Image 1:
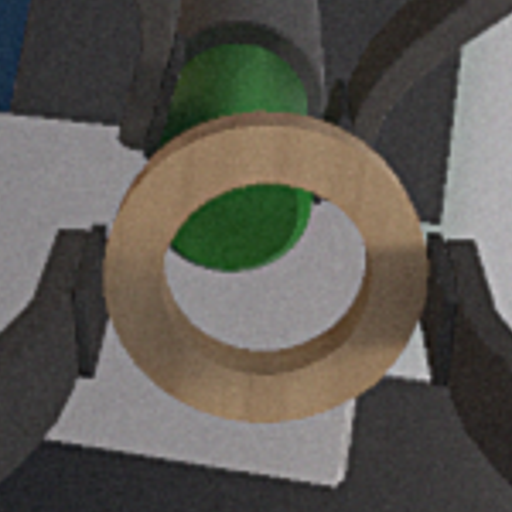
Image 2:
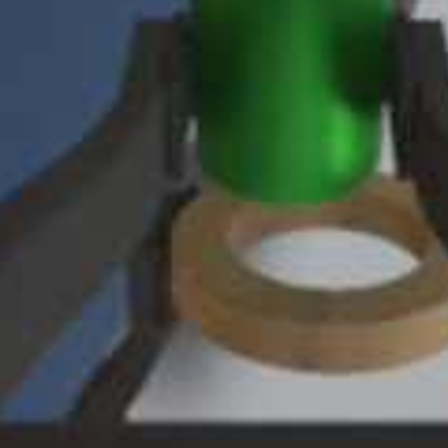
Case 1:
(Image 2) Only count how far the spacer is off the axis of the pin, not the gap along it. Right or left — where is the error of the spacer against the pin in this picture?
Right
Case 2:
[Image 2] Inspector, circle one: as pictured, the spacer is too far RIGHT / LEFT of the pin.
Right
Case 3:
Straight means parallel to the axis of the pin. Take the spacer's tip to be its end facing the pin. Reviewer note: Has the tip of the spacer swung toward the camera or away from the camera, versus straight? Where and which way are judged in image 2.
The tip has swung 10° away from the camera.
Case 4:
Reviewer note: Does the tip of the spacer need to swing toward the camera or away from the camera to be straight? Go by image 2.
The tip needs to swing 10° toward the camera.
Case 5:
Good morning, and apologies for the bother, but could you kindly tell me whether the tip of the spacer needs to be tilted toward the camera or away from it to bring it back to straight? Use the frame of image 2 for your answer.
Toward
